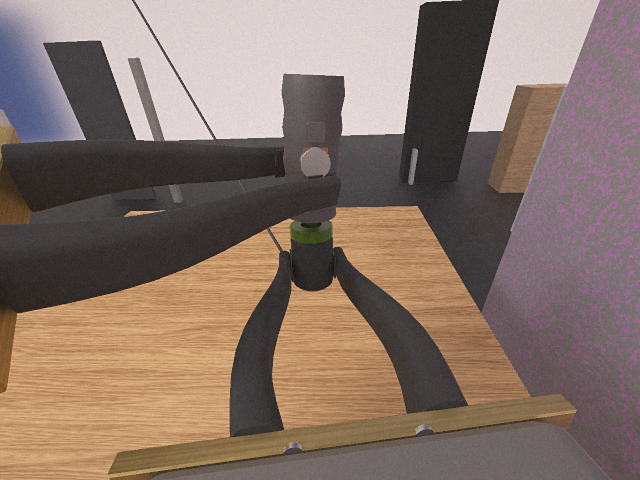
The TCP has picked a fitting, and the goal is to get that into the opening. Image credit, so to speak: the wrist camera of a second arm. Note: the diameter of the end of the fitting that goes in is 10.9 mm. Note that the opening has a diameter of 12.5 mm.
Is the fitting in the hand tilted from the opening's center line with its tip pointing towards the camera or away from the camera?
Away

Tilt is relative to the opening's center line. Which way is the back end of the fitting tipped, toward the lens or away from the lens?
Toward the lens

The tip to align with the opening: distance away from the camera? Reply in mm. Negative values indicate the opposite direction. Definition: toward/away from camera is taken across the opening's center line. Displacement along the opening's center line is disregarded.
1.7
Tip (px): (310, 220)
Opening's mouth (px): (311, 224)
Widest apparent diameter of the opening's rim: 21 px
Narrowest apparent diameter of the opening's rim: 8 px
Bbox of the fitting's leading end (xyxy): [301, 217, 319, 224]
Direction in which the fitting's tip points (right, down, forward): [-0.04, 0.86, 0.52]
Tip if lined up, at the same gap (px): (311, 219)
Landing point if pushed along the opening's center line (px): (310, 225)
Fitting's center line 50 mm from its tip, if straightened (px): (306, 127)
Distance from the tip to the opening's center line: 1.8 mm
